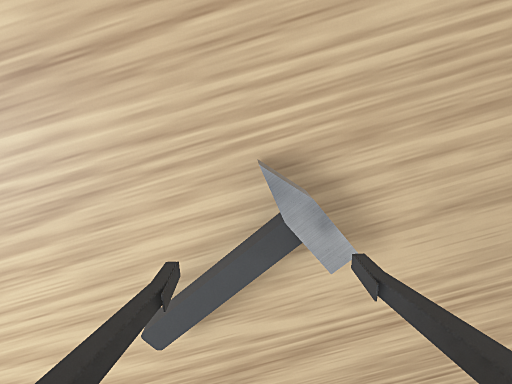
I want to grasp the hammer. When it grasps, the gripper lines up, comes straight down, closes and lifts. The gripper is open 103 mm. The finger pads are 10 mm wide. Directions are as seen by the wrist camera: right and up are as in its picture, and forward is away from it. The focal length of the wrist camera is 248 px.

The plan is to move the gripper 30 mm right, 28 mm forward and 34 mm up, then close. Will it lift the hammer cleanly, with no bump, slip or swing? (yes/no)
yes

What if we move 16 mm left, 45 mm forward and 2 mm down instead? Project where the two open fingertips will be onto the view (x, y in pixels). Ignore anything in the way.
(176, 253) and (308, 247)

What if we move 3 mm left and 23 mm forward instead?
(185, 258) and (334, 251)

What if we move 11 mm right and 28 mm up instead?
(198, 220) and (369, 214)

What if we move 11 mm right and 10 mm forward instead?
(201, 263) and (362, 256)

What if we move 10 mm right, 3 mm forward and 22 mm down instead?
(198, 303) and (365, 294)

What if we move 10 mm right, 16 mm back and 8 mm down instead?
(189, 292) and (380, 283)

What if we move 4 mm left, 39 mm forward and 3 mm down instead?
(190, 256) and (325, 250)

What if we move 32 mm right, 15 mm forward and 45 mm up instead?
(235, 192) and (390, 187)
